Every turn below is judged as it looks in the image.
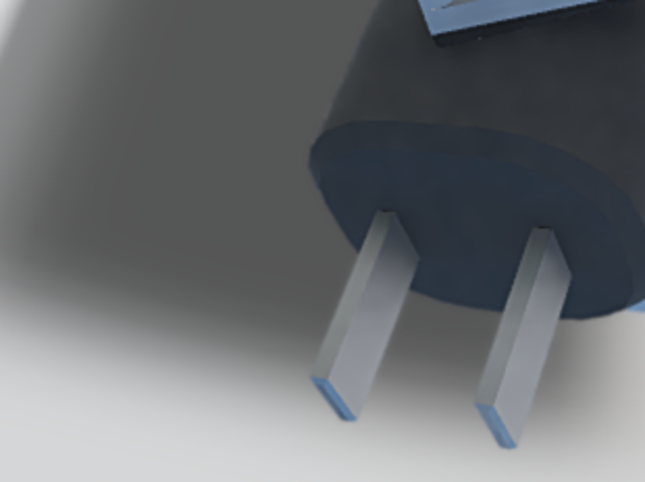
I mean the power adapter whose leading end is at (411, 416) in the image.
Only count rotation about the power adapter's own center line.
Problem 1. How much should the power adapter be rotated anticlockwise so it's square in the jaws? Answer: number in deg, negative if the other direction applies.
0
